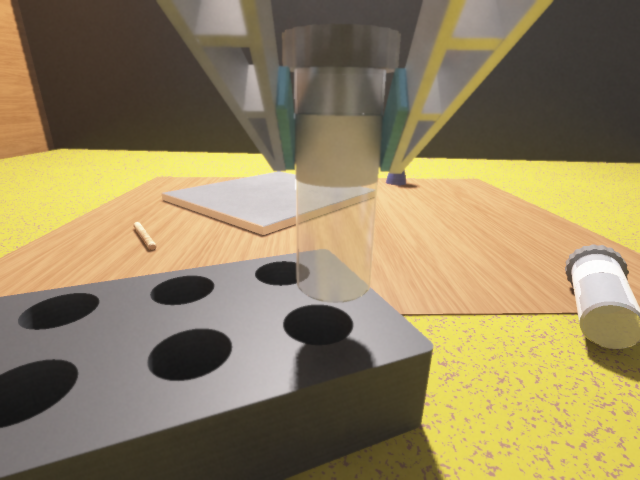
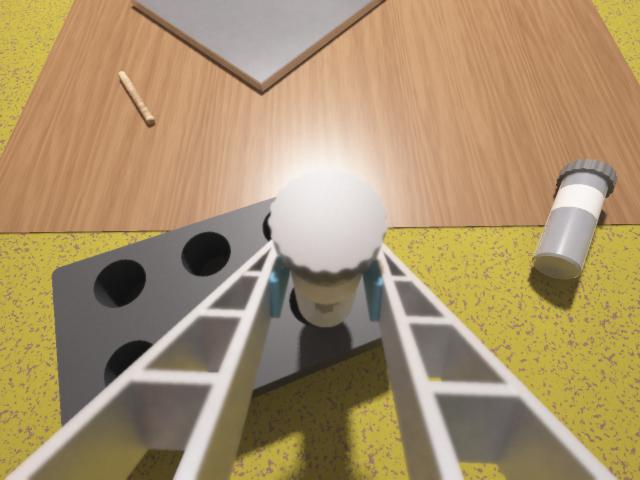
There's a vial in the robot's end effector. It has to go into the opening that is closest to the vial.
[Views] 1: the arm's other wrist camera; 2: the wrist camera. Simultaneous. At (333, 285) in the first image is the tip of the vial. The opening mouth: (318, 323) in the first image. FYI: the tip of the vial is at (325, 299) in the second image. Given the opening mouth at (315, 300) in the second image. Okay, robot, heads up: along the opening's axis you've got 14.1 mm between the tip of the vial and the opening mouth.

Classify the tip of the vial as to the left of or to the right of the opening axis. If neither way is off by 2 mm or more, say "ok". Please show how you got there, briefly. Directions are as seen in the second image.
Leading end at (325, 299), opening at (315, 300)
Gap along the axis ≈ 14.1 mm
Pushed straight in, it lands at (325, 310)
Its miss has a component of 9.6 px to the right
Scale that way ≈ 2.69 px/mm
Offset = 9.6 / 2.69 = 3.6 mm
So: right
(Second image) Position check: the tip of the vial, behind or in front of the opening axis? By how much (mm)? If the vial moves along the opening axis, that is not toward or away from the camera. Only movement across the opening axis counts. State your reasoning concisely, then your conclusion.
The second image: leading end at (325, 299), opening at (315, 300)
The first image: leading end at (333, 285), opening at (318, 323)
Let g be the gap along the axis, d the offset away from the second image's camera, and s the offset to the right in the second image
s ≈ 3.6 mm
In the second image it looks -0.2 mm out along the axis: 0.29 g + 0.96 d - 0.04 s = -0.2
In the first image it looks 9.3 mm out along the axis: 0.83 g + 0.56 d + 0.02 s = 9.3
Solving: g = 14.0 mm, d = -4.3 mm
So: in front, 4.3 mm
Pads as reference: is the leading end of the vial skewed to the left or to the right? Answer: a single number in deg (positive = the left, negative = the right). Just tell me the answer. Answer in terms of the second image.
0
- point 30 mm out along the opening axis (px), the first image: (319, 220)
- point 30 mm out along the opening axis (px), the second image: (313, 271)
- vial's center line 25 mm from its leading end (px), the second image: (326, 273)
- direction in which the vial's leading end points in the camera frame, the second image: [0.00, 0.44, 0.90]
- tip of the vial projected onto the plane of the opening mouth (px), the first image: (332, 331)
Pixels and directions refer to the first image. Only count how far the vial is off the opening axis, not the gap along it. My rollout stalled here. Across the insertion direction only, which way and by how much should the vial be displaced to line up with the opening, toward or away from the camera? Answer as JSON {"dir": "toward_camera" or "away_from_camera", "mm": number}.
{"dir": "away_from_camera", "mm": 4.0}
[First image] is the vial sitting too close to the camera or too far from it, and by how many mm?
too close to the camera, 4.0 mm
